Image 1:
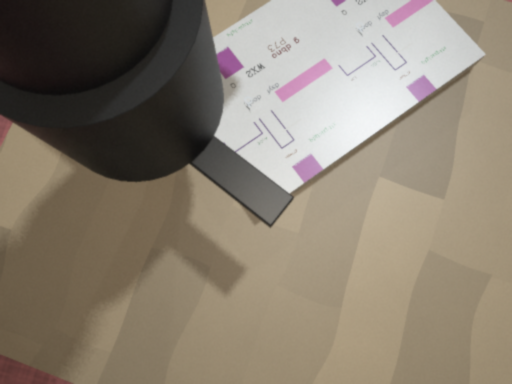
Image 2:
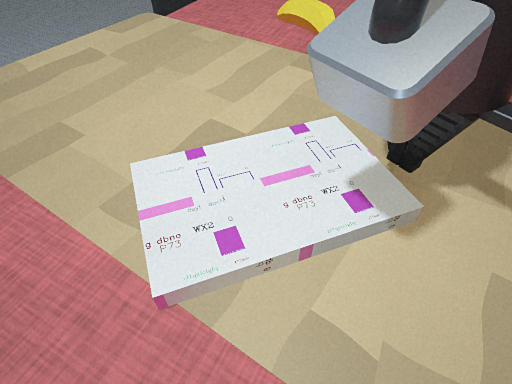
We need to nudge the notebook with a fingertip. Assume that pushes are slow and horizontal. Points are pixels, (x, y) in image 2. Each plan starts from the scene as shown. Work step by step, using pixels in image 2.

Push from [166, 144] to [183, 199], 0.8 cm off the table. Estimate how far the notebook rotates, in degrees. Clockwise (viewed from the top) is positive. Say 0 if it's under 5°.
Center of mass: [267, 191]
Looking along the push, its line passes 4.5 cm right of the center of mass.
Pushing on the right turns it counterclockwise.
Answer: -24

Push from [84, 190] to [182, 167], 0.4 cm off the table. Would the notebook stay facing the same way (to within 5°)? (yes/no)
Center of mass: [267, 191]
Looking along the push, its line passes 3.9 cm left of the center of mass.
Pushing on the left turns it clockwise.
Answer: no

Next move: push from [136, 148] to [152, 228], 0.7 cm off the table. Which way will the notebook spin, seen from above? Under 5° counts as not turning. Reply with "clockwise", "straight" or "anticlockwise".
Center of mass: [267, 191]
Looking along the push, its line passes 6.4 cm right of the center of mass.
Pushing on the right turns it counterclockwise.
Answer: anticlockwise

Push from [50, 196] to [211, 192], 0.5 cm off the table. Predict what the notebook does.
Center of mass: [267, 191]
Looking along the push, its line passes 0.1 cm left of the center of mass.
That leaves almost no lever to turn it.
Answer: It slides along with almost no turn.

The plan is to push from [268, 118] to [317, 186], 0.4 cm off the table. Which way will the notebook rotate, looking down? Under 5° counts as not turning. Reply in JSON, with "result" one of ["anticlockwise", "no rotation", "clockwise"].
Center of mass: [267, 191]
Looking along the push, its line passes 2.9 cm left of the center of mass.
Pushing on the left turns it clockwise.
Answer: {"result": "clockwise"}
